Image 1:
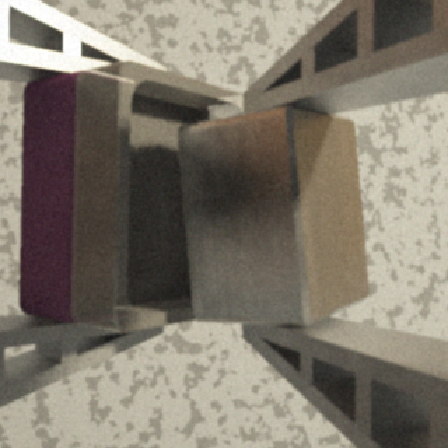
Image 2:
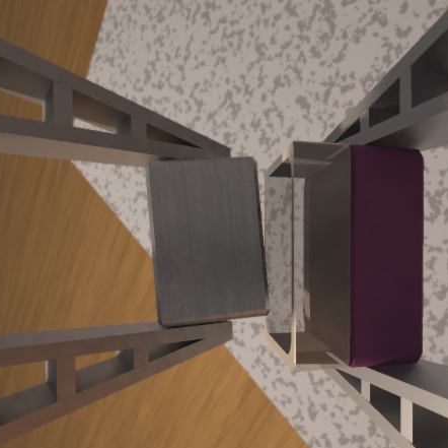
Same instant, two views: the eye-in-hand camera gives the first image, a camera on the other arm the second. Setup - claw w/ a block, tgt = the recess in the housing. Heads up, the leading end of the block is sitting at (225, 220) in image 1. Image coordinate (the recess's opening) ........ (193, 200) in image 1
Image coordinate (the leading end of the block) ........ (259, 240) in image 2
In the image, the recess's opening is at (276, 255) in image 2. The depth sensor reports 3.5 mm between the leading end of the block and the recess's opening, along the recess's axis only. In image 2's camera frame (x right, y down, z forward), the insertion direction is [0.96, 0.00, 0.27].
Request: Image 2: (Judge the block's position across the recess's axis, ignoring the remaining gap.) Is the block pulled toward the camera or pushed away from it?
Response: pushed

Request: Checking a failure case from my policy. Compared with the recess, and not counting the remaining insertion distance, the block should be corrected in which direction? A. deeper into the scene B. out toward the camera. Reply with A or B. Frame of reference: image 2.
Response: B

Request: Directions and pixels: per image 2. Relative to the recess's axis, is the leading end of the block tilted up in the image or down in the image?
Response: Up

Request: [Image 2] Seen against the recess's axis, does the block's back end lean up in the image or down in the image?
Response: Down

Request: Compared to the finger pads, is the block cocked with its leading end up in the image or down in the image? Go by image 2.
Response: Up

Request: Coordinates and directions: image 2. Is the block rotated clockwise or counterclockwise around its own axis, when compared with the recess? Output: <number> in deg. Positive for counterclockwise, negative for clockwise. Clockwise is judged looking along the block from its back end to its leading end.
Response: 4

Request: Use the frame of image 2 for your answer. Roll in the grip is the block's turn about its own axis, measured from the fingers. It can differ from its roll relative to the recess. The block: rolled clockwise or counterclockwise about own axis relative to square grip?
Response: Counterclockwise

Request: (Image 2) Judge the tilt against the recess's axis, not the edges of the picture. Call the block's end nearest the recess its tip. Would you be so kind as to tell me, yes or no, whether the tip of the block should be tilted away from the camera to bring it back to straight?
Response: Yes

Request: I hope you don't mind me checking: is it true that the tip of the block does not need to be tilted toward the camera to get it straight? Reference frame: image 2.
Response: Yes
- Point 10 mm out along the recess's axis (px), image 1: (233, 200)
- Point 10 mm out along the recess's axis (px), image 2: (235, 255)
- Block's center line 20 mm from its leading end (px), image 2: (177, 246)
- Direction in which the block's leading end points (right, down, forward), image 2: [0.97, -0.09, 0.21]
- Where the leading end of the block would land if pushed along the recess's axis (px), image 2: (272, 240)
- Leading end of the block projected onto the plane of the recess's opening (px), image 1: (211, 220)

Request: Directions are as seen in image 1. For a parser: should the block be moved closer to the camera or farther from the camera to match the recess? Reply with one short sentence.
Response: It should be moved closer to the camera.

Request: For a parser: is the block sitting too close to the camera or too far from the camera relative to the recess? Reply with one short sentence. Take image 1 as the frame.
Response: It is too far from the camera.

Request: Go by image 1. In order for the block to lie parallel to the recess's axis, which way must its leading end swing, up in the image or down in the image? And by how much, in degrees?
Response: Up, 5°

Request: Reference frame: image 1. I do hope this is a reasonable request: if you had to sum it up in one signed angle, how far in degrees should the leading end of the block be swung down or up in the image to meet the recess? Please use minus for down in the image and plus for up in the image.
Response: +5°
